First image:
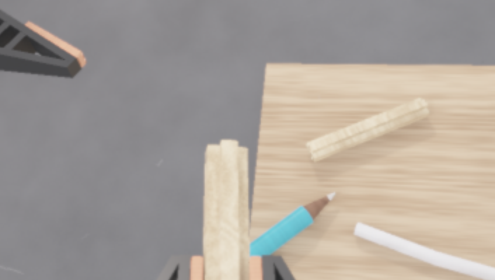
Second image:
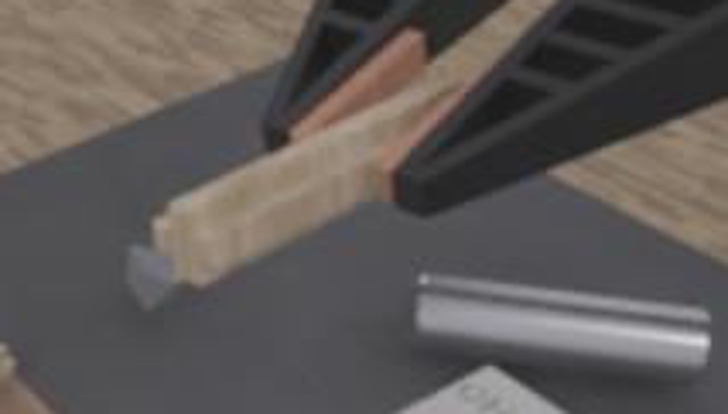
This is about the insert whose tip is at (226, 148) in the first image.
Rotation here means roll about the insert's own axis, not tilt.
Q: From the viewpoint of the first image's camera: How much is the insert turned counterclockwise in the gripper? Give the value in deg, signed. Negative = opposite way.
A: -10
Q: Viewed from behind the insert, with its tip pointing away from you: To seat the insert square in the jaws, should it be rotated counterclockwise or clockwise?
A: Counterclockwise
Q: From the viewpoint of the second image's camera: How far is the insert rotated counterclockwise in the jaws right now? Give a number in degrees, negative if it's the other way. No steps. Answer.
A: 10
